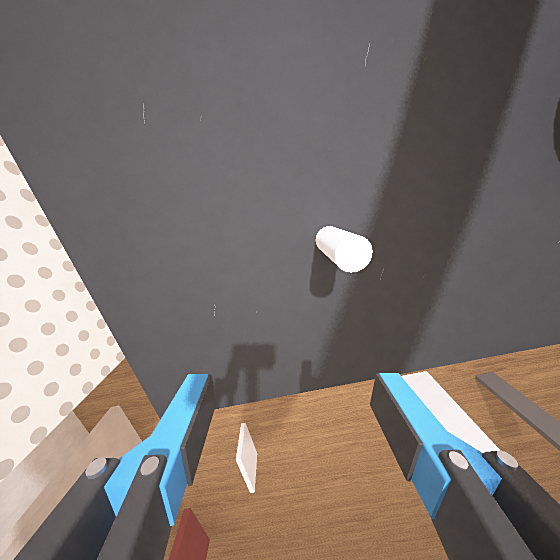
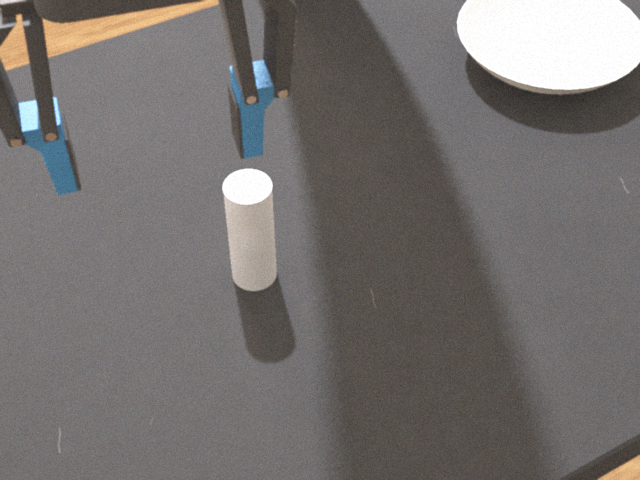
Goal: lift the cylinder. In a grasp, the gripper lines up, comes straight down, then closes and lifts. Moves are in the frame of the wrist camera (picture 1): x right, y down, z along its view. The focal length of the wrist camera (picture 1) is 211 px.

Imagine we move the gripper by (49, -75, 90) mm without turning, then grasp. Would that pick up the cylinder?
Yes

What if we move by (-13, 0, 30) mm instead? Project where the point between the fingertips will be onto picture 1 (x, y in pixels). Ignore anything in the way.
(270, 364)

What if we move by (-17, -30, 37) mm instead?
(264, 314)
